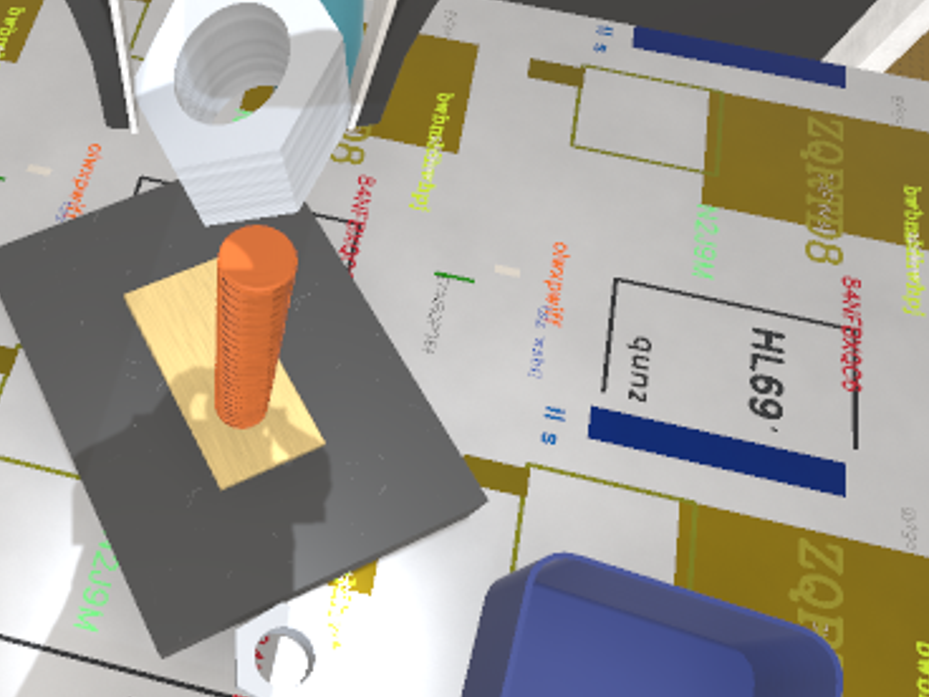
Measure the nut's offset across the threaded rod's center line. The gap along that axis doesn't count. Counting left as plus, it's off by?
4 mm
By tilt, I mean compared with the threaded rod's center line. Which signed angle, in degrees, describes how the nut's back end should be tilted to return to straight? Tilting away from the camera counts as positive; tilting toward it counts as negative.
+14°
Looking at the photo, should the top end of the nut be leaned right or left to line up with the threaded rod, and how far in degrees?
Right, 17°
